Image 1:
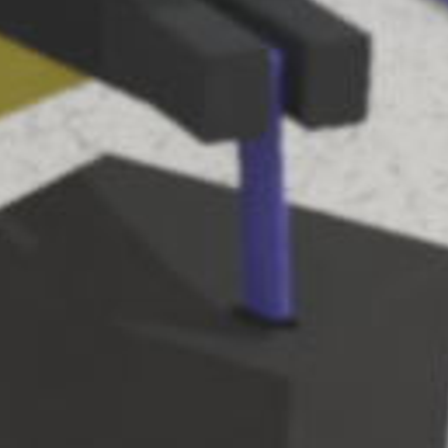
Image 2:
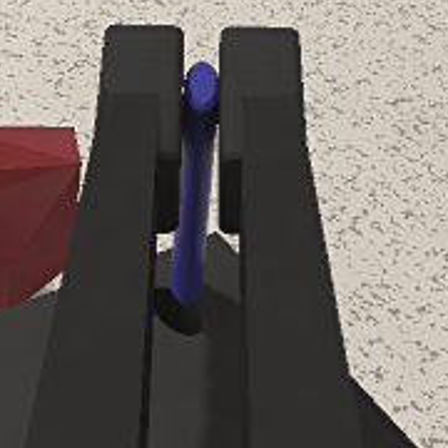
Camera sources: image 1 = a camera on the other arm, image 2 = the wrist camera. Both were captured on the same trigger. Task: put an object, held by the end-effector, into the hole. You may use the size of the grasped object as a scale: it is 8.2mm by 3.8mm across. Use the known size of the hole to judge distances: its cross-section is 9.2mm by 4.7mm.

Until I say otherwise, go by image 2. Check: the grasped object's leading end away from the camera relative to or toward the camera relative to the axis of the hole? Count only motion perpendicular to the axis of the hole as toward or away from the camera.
Away
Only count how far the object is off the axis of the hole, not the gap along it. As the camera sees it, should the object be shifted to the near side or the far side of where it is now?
the near side
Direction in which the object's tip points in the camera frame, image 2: [-0.05, 0.73, 0.68]
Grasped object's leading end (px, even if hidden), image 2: x=186, y=282
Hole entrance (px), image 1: x=263, y=318
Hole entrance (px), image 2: x=176, y=311
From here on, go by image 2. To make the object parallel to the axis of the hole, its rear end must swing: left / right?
Left
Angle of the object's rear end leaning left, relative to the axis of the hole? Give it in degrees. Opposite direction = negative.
-3
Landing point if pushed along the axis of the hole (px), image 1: x=265, y=328
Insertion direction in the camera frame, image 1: [-0.09, 0.82, 0.56]
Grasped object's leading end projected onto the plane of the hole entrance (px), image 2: x=186, y=296
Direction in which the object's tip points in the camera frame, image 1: [-0.01, 0.85, 0.53]
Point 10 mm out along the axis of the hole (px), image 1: x=267, y=235
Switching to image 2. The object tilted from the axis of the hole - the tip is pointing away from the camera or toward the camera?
Away
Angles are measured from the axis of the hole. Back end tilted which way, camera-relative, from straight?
Toward the camera.
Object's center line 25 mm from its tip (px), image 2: x=199, y=117
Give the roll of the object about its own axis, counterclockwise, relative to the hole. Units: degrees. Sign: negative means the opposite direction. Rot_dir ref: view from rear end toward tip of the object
-31
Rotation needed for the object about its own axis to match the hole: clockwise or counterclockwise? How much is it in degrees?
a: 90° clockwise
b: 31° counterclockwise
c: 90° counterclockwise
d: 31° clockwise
b
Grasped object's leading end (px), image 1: x=266, y=309
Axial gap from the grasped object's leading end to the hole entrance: 2.3 mm
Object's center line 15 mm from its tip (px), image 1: x=261, y=180
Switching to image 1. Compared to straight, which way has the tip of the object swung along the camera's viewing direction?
Toward the camera
